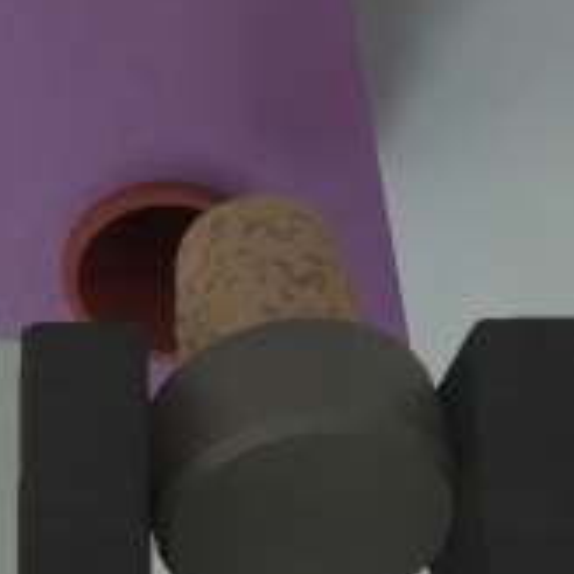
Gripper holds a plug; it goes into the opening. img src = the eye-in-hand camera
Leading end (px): [255, 257]
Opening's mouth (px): [167, 281]
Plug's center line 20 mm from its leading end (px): [290, 427]
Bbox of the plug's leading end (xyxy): [177, 194, 332, 315]
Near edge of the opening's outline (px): [161, 204]
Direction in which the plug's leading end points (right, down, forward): [-0.09, -0.71, 0.70]
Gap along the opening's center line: 6.0 mm
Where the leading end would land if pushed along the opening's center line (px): [251, 217]
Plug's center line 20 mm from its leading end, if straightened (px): [268, 409]
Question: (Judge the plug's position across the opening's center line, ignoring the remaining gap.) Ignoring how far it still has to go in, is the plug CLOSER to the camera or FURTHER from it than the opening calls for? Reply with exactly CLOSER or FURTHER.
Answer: CLOSER
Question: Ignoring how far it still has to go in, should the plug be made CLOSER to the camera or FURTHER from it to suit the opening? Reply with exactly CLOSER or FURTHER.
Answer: FURTHER
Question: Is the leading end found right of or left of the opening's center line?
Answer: Right
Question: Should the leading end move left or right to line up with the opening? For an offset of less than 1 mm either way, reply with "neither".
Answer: Left
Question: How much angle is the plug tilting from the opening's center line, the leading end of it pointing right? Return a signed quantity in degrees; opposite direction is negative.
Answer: -5
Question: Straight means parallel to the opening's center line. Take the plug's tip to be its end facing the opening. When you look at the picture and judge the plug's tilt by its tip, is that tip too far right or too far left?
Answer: The tip is too far left.
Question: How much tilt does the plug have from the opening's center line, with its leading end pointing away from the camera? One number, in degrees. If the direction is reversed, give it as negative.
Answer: -6
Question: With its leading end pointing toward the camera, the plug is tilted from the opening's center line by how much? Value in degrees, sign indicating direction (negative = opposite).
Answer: 6
